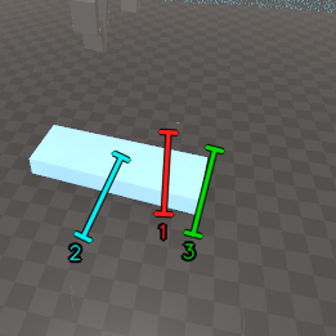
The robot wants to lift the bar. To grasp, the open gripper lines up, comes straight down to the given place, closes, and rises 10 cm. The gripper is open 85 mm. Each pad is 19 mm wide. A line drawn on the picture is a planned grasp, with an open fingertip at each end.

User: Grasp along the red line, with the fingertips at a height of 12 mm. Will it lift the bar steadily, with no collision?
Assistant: Yes.
